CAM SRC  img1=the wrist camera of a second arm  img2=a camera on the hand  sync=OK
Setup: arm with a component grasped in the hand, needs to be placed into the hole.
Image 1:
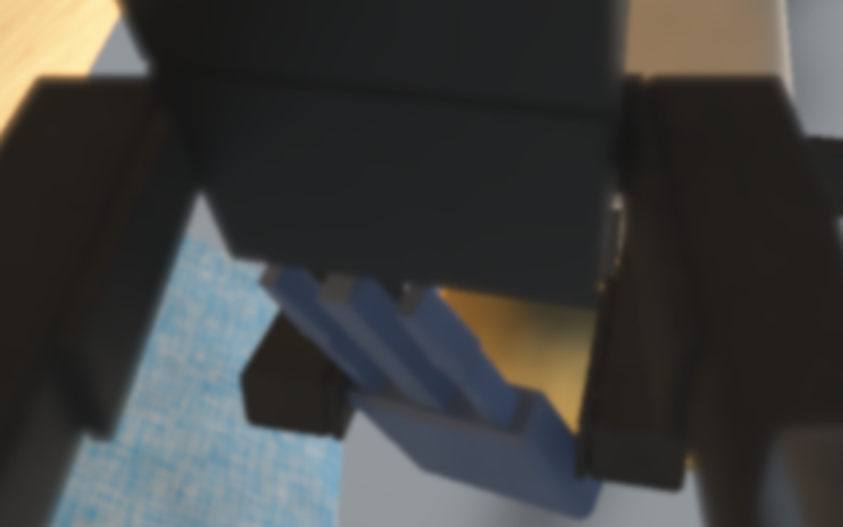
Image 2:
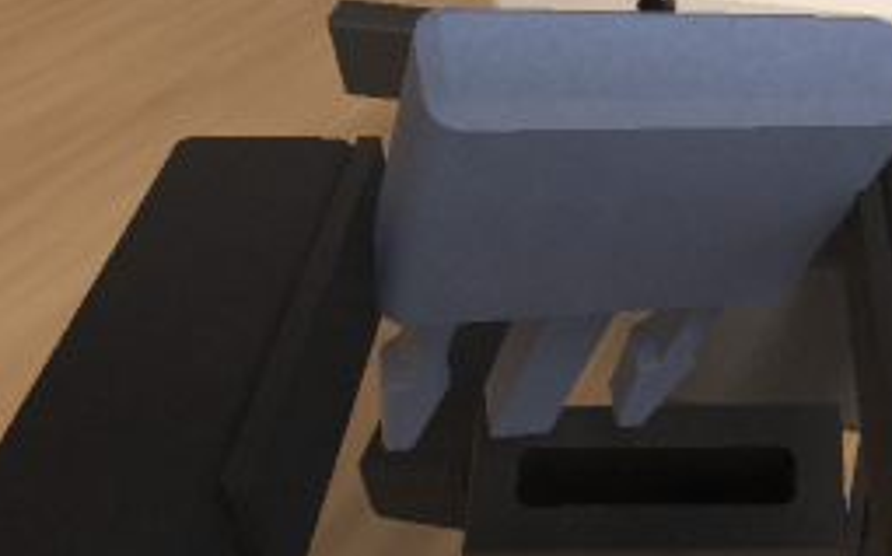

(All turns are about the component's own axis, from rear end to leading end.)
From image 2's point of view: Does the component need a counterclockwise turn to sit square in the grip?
No

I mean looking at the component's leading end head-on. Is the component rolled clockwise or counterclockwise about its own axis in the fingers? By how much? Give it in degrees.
Clockwise, 13°

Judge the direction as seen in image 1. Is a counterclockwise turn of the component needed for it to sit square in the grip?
Yes

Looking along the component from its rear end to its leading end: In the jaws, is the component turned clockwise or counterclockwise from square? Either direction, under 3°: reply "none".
Counterclockwise
